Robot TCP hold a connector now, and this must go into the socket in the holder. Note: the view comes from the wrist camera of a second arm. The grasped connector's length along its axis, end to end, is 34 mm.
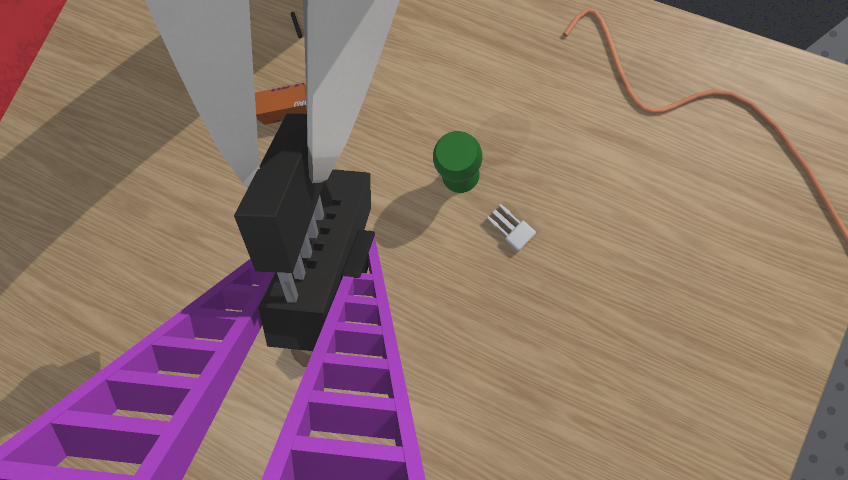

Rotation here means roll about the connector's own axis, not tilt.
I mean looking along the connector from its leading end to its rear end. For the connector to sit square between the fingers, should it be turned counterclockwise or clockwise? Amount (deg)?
27° clockwise

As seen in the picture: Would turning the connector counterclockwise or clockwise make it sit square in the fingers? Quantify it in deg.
27° counterclockwise
